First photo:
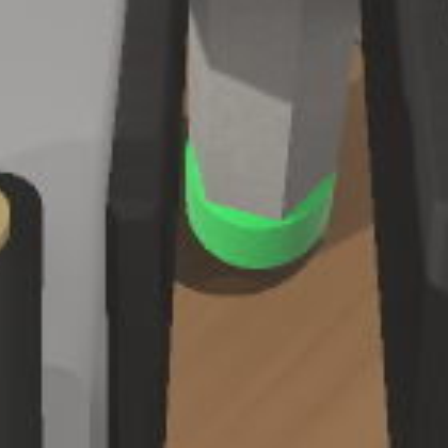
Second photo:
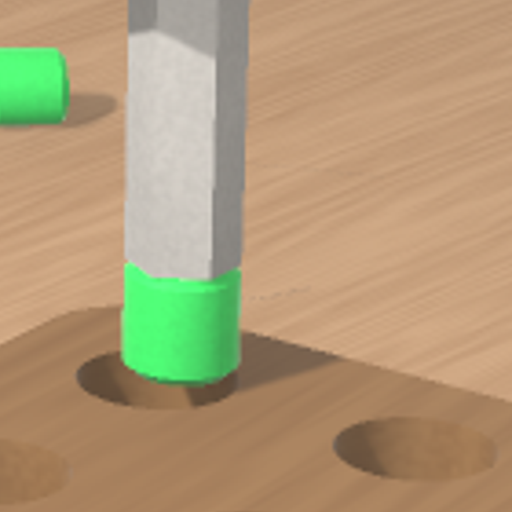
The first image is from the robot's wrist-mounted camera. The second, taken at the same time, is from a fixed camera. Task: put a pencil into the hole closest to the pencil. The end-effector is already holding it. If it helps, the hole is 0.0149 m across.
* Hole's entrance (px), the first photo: [233, 198]
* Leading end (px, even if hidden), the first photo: [258, 203]
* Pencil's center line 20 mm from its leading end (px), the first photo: [266, 97]
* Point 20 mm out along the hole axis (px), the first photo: [237, 92]
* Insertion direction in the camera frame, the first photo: [-0.12, 0.52, 0.85]
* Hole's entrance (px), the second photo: [158, 378]
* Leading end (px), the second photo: [180, 369]
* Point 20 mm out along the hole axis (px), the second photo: [162, 170]
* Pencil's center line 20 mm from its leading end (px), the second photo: [185, 160]
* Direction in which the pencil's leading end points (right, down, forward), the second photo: [-0.10, 0.89, 0.45]
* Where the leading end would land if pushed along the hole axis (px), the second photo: [180, 381]
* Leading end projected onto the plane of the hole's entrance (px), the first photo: [258, 209]
